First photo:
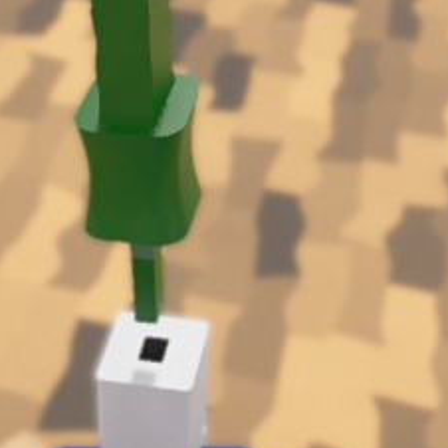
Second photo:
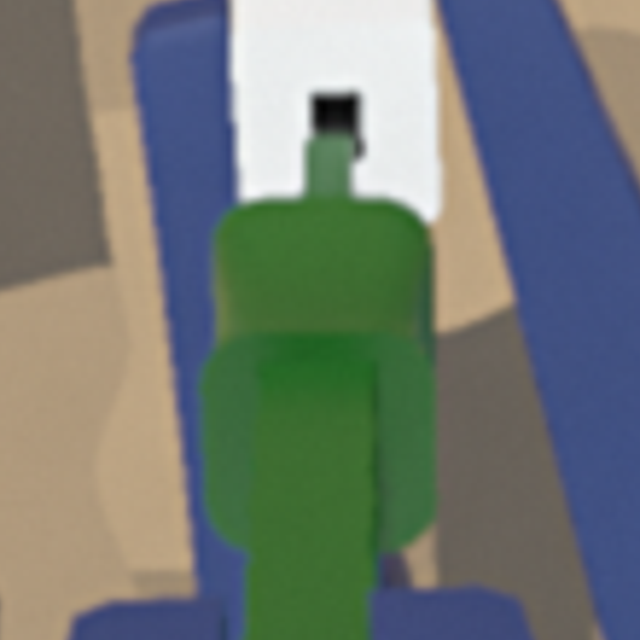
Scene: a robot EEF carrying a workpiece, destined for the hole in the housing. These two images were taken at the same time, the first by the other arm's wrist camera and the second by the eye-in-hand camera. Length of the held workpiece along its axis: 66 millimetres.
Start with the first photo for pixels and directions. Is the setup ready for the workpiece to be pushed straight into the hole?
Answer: Yes. It's lined up and straight, so guide it straight in.
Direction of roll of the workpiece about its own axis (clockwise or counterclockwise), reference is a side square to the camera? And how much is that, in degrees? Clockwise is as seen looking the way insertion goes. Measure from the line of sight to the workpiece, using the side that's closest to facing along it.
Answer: clockwise, 15°
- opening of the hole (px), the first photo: (153, 349)
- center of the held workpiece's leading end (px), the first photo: (149, 312)
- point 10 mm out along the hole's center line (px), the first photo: (152, 273)
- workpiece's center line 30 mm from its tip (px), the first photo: (134, 45)
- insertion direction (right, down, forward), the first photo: [0.01, 0.77, 0.64]
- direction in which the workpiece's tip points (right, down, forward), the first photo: [0.04, 0.77, 0.64]
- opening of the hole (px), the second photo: (336, 126)
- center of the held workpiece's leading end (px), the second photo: (329, 169)
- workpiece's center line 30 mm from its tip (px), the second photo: (316, 518)
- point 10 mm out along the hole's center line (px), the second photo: (340, 224)
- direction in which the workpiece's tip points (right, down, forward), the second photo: [0.01, -0.50, 0.86]
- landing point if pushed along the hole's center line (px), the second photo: (328, 123)
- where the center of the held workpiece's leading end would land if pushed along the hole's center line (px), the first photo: (150, 347)
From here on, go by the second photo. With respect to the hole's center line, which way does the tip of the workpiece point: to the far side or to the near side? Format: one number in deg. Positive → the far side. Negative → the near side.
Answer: 0
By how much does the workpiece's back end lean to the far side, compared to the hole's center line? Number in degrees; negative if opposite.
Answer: 0
